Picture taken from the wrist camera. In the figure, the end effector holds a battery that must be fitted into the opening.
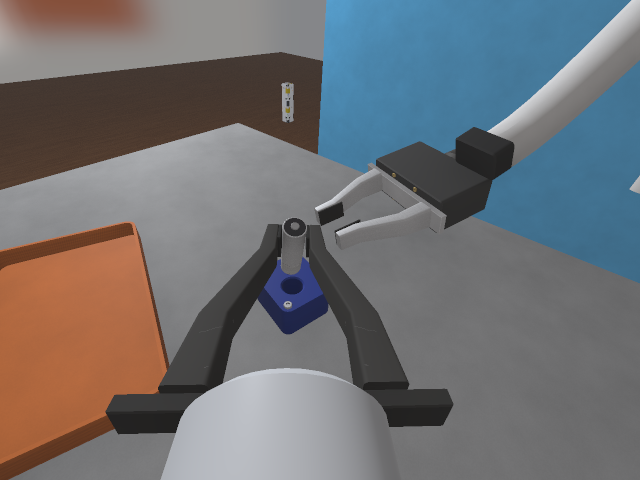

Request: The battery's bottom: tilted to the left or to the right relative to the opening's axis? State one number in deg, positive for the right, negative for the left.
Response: -3
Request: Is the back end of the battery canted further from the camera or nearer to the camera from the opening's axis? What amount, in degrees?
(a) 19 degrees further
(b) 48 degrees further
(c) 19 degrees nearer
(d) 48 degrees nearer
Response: c
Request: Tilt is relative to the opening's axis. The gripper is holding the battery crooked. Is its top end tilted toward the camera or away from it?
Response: toward
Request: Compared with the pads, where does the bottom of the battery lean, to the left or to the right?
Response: left
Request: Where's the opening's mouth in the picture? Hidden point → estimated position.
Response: [292, 285]
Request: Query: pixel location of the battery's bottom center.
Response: [290, 265]
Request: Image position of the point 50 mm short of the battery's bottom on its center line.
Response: [294, 226]
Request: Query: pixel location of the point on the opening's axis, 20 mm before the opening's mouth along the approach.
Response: [292, 266]
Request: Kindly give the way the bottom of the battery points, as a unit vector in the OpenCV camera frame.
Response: [-0.13, 0.52, 0.84]
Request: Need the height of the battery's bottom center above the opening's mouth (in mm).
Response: 21.0 mm
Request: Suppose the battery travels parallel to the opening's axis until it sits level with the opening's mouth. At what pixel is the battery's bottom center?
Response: [290, 285]
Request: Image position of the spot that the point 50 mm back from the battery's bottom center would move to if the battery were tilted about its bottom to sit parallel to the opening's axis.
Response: [290, 207]
